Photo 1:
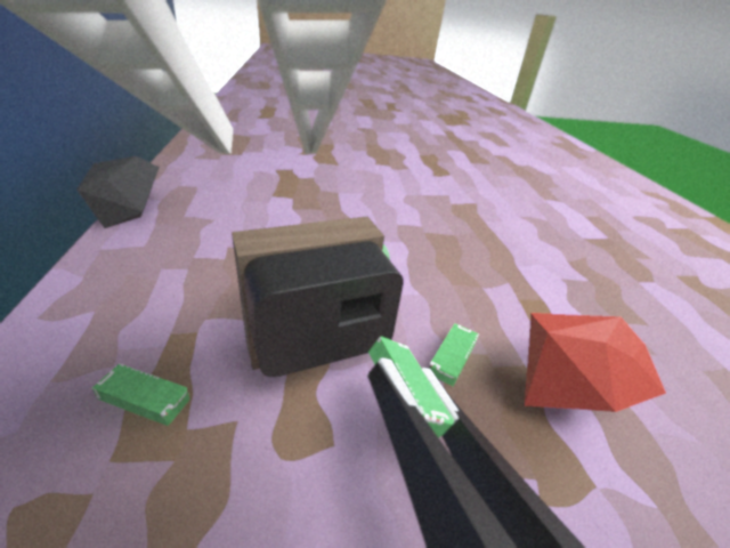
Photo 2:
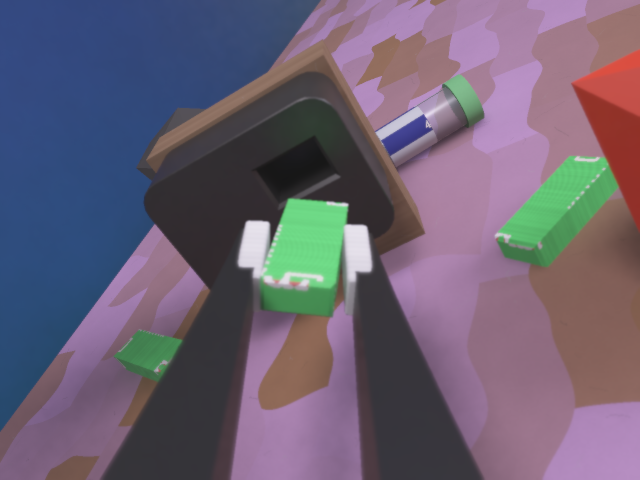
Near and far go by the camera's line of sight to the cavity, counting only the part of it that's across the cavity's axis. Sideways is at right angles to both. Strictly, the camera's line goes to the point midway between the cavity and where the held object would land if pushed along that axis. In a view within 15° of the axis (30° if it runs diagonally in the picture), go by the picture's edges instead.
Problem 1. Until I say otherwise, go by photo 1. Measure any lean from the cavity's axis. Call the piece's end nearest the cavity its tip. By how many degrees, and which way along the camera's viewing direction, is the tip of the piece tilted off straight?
7° away from the camera
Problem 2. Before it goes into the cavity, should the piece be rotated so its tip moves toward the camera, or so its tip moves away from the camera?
It should be rotated so its tip moves toward the camera.
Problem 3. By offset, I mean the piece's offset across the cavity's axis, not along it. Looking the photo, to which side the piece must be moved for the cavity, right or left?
Left
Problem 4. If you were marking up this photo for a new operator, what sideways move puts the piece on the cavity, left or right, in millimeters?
Left, 1.0 mm
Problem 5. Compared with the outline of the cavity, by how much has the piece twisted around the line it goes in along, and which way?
Clockwise, 33°.
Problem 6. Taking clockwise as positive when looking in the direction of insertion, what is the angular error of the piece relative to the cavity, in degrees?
33°
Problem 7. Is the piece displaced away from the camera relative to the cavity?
Yes
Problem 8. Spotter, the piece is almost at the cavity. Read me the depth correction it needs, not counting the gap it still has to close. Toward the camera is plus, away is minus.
+7.4 mm
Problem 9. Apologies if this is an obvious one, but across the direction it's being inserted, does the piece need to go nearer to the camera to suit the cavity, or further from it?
nearer
